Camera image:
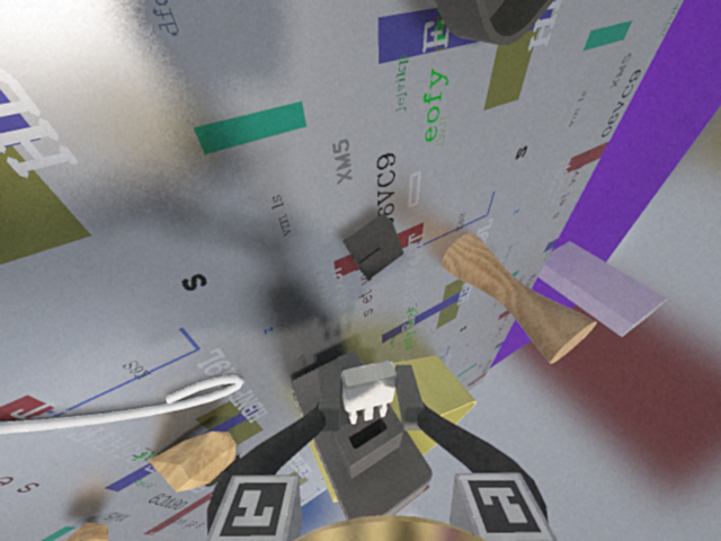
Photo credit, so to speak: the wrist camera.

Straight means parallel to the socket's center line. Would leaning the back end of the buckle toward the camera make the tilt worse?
No
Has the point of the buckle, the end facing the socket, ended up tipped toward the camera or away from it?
Toward the camera
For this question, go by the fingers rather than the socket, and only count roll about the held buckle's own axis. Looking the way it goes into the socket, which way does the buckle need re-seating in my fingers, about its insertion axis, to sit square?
Clockwise
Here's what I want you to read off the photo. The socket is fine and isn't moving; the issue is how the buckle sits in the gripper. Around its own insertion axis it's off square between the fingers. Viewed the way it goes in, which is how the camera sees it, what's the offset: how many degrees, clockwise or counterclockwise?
13 degrees counterclockwise
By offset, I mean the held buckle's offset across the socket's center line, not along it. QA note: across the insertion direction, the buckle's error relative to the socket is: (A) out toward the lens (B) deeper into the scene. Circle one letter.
B
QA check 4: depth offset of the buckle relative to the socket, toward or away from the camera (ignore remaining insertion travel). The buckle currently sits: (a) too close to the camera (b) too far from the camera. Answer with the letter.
b
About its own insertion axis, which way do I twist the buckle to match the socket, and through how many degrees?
Counterclockwise, through 17 degrees.
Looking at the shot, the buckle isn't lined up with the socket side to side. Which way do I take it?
Right
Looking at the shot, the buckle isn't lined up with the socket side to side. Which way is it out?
Left
